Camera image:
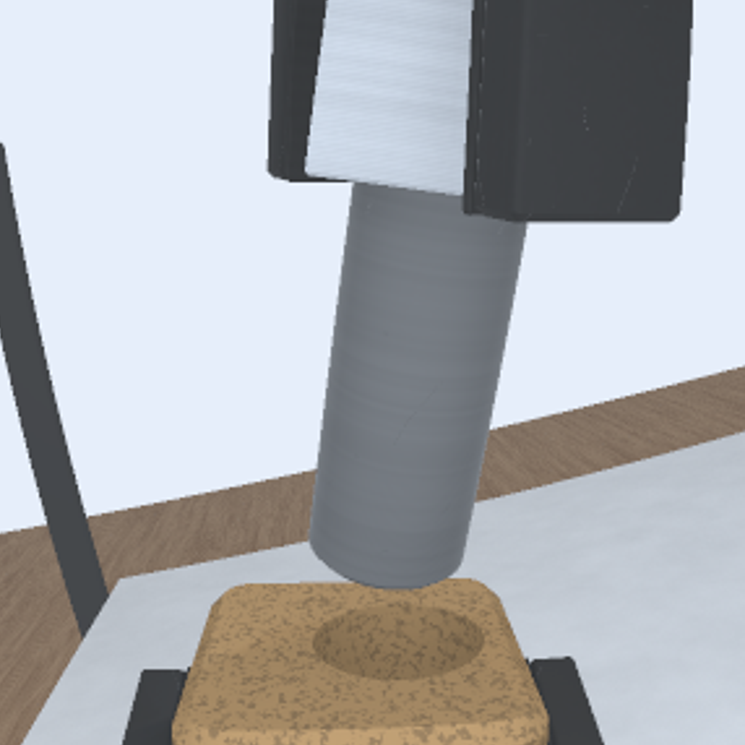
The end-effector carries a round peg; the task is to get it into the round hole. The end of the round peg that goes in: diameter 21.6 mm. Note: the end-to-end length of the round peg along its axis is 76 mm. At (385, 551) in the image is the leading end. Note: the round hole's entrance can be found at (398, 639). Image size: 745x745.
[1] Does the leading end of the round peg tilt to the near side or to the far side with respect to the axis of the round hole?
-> Far side
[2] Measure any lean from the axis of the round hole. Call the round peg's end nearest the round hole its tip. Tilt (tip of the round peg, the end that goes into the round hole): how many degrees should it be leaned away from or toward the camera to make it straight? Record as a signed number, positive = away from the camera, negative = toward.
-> -11°
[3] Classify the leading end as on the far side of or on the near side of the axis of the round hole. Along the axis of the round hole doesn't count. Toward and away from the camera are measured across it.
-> Far side
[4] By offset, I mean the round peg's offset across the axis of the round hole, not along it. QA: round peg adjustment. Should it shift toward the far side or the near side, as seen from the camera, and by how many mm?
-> Near side, 2 mm
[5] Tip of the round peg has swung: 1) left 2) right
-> 1
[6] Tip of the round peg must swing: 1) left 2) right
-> 2
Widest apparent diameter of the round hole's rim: 172 px
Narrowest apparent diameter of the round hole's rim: 75 px
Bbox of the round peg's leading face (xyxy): [317, 517, 452, 590]
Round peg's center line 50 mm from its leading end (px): (442, 193)
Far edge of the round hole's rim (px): (397, 604)
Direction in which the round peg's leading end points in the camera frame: [-0.14, 0.94, 0.30]
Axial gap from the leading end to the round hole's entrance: 13 mm
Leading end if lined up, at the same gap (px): (397, 556)
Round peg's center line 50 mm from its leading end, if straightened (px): (378, 185)
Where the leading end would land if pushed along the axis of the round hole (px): (386, 633)
